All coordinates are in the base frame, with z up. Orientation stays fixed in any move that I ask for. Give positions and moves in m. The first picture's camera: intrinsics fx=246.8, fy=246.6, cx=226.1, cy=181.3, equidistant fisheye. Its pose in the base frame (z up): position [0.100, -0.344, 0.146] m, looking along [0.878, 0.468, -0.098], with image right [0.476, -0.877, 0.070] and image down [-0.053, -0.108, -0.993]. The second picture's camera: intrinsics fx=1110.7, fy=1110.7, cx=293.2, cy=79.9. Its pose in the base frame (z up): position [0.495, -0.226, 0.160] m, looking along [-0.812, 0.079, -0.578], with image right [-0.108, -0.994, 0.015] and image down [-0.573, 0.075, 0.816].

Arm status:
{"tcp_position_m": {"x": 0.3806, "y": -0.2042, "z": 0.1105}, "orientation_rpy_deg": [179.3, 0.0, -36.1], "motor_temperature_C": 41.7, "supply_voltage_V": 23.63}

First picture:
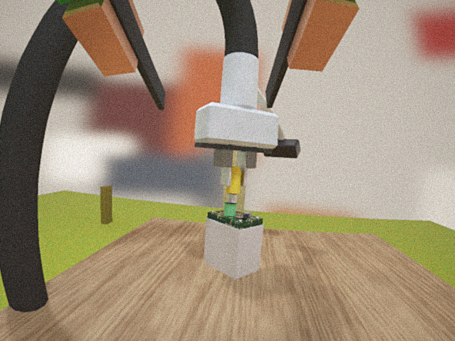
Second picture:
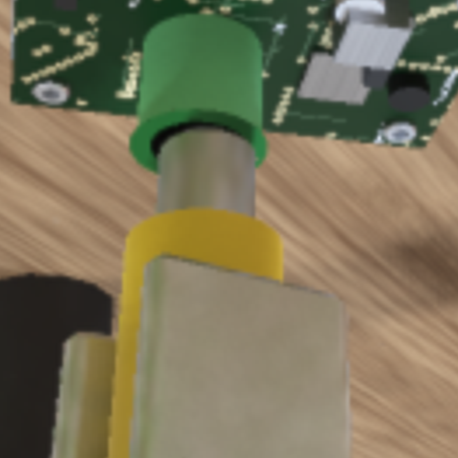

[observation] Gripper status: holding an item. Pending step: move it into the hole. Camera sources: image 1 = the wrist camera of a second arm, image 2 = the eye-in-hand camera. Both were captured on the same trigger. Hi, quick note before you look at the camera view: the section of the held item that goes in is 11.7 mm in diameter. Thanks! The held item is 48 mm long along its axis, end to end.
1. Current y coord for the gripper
-0.2042 m
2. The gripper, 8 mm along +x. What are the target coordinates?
{"x": 0.3886, "y": -0.2042, "z": 0.1105}
